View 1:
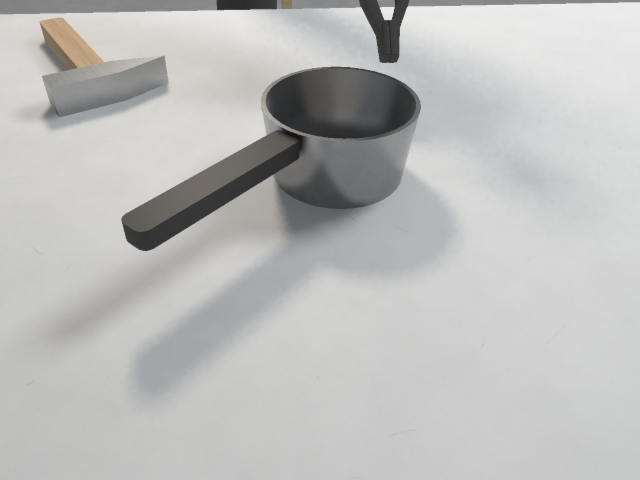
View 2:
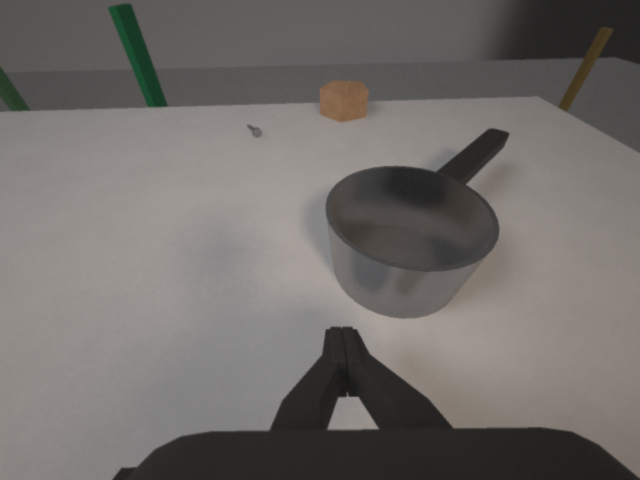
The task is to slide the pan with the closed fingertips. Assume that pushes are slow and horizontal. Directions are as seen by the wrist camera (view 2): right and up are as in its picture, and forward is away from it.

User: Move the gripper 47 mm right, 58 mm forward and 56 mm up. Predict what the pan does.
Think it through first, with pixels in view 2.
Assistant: The push goes from (341, 340) to (401, 232).
In view 2, it goes mostly up.
The center of mass is at (405, 237). Projected to the push's height, it's at (412, 211).
The push's line passes through the center of mass.
Pushing up, through the center of mass, slides it with almost no turn.
Answer: It slides along with almost no turn.

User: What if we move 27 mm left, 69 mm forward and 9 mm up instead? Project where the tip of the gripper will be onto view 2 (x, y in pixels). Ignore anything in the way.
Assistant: (297, 296)

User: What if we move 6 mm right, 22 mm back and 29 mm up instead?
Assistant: (360, 290)

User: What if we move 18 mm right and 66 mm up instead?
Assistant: (378, 208)

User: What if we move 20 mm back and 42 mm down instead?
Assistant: (344, 453)
